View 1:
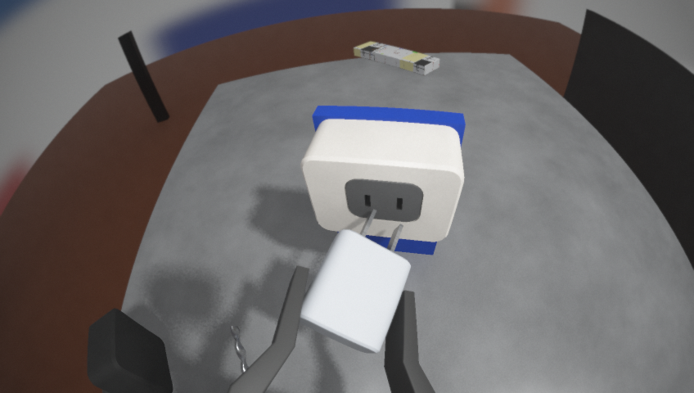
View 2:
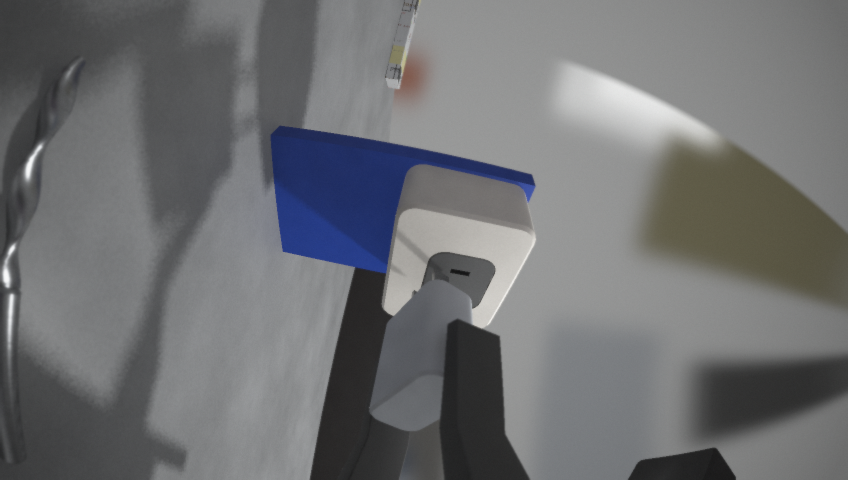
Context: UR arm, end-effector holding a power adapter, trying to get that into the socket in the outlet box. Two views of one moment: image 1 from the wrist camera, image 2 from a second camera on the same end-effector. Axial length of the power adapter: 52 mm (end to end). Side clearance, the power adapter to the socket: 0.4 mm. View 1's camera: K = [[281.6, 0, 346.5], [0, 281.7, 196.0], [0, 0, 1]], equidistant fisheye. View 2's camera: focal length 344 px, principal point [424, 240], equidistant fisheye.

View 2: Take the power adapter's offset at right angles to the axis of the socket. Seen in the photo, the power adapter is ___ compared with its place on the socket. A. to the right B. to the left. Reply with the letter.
B

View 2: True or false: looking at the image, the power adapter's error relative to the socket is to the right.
False

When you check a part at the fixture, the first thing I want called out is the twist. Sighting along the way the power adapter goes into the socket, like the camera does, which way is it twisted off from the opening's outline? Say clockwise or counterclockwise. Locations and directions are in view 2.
clockwise

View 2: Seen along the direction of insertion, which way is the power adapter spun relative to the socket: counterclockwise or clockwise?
It's spun clockwise.

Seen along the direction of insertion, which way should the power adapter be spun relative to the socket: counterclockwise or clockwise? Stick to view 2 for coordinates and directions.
It should be spun counterclockwise.

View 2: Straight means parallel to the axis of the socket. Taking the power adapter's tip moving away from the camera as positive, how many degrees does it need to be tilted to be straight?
-11°

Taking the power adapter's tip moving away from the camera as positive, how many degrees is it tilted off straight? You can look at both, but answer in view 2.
11°
